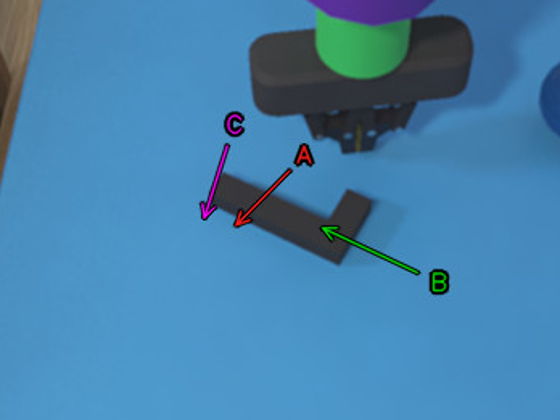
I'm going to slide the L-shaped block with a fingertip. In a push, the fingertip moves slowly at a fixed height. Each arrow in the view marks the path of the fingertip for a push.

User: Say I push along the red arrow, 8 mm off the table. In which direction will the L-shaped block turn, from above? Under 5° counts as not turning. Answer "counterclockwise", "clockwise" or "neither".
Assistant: counterclockwise
